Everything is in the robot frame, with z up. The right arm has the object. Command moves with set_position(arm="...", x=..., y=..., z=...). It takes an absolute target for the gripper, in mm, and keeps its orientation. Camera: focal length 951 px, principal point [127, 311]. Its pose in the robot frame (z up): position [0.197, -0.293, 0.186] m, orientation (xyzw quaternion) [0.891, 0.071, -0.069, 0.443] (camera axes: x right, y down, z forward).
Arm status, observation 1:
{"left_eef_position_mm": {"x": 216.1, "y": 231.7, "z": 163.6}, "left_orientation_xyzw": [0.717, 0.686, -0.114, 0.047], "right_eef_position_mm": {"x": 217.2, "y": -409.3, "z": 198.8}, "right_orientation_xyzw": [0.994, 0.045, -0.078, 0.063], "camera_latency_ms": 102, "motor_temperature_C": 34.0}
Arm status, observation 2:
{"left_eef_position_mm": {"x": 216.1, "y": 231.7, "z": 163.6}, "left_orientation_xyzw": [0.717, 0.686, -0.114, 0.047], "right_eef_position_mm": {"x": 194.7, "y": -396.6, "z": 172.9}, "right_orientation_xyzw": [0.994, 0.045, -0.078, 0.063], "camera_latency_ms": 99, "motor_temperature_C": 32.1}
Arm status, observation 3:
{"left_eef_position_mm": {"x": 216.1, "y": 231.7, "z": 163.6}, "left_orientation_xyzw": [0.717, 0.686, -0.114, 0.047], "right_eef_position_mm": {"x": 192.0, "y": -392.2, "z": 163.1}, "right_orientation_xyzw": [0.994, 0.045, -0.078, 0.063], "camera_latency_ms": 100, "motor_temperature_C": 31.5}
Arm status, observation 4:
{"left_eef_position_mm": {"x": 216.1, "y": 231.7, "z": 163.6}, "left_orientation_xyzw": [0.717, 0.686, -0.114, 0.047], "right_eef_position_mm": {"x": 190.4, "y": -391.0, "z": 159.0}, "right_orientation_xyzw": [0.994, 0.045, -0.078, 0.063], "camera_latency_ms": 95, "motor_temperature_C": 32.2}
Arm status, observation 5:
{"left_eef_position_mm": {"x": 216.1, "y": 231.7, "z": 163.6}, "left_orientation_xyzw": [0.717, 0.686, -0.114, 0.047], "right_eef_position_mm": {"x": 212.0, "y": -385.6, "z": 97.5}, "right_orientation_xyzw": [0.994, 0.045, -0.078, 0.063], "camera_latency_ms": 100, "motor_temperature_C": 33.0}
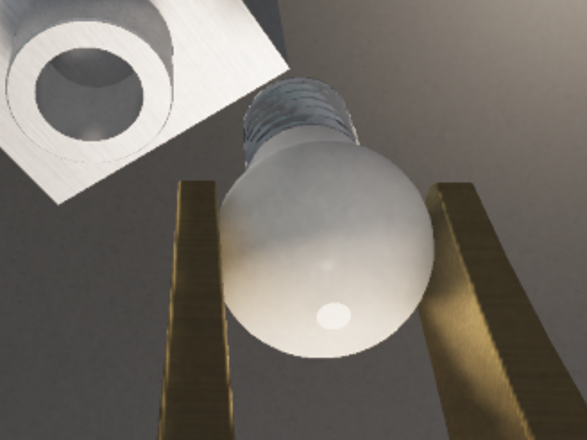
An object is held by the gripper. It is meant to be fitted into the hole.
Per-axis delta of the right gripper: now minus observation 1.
{"x": -5.2, "y": 23.7, "z": -101.3}
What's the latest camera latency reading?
100 ms
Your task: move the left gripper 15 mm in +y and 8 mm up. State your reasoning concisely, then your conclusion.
Now at {"x": 216.1, "y": 231.7, "z": 163.6}
Move by {"x": 0.0, "y": 15.0, "z": 8.0}
x: 216.1 + 0.0 = 216.1
y: 231.7 + 15.0 = 246.7
z: 163.6 + 8.0 = 171.6
Final answer: set_position(arm="left", x=216.1, y=246.7, z=171.6)
